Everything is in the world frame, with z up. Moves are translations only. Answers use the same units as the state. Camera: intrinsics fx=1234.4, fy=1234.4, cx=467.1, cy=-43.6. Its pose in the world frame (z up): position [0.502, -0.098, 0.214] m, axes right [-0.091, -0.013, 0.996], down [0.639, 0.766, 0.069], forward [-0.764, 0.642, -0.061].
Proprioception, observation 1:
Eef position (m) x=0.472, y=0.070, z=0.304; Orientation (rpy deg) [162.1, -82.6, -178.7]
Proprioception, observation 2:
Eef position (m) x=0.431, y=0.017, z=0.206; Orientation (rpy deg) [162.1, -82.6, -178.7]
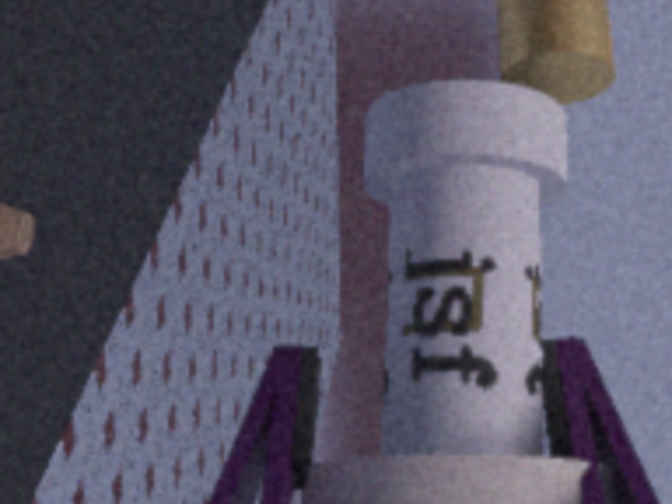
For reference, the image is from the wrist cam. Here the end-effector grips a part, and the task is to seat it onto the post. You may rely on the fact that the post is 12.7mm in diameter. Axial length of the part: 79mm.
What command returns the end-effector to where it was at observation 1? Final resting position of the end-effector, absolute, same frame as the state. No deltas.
x=0.472, y=0.070, z=0.304
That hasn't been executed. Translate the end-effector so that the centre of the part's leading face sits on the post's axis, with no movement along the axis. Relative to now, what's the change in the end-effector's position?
x=0.000, y=-0.005, z=0.010
